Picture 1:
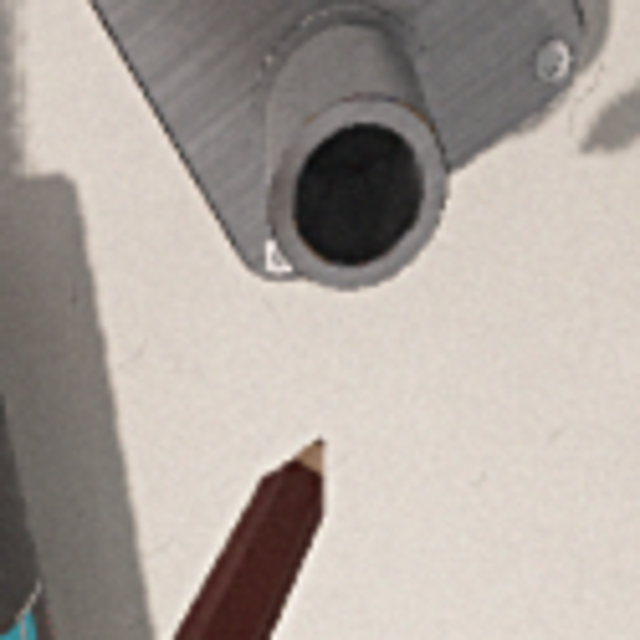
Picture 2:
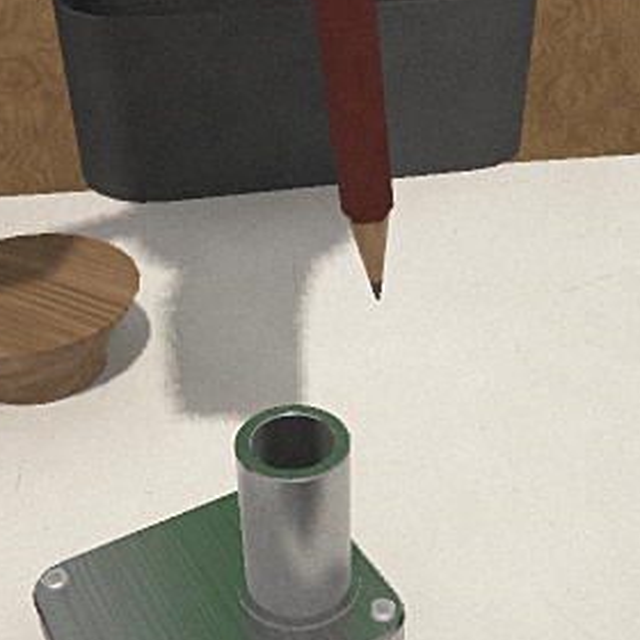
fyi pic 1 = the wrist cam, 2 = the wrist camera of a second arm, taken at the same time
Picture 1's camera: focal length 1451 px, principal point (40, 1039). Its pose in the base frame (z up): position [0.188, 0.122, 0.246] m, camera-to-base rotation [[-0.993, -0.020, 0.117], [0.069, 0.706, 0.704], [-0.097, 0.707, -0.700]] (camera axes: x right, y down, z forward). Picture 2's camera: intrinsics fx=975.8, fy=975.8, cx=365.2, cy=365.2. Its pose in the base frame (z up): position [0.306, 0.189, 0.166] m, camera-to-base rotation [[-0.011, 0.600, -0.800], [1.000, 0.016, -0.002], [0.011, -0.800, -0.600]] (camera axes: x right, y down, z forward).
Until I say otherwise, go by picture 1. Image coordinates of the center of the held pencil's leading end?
(320, 440)
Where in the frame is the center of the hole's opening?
(357, 198)
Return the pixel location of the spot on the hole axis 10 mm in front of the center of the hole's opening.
(362, 224)
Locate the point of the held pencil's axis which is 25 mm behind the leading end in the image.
(281, 520)
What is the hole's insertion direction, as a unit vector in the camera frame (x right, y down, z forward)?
[0.10, -0.71, 0.70]
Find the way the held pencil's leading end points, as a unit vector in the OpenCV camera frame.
[0.30, -0.62, 0.73]
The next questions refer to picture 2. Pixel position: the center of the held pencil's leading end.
(378, 298)
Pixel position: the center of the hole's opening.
(292, 440)
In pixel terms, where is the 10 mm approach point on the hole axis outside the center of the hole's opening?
(290, 397)
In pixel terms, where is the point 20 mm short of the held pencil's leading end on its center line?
(366, 197)
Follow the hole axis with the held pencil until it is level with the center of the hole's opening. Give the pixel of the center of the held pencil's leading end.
(374, 459)
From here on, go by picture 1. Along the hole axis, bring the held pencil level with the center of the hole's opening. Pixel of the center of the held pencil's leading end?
(310, 329)
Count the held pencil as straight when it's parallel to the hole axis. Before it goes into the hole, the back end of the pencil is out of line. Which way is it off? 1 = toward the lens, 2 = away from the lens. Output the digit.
1
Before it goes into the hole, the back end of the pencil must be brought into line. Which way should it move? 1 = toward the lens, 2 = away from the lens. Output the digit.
2
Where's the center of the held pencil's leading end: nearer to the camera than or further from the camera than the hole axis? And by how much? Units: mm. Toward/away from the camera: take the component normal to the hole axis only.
13.5 mm further
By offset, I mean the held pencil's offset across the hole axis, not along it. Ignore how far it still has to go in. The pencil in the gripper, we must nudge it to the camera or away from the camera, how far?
To the camera, 13.5 mm.
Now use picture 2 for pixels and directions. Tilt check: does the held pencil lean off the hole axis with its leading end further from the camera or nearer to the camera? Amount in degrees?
11.1° further
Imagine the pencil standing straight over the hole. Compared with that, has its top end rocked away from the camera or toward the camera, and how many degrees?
Toward the camera, 11.1 degrees.
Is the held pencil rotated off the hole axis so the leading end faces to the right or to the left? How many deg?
6.2° right
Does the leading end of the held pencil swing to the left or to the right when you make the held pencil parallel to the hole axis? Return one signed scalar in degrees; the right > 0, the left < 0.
-6.2
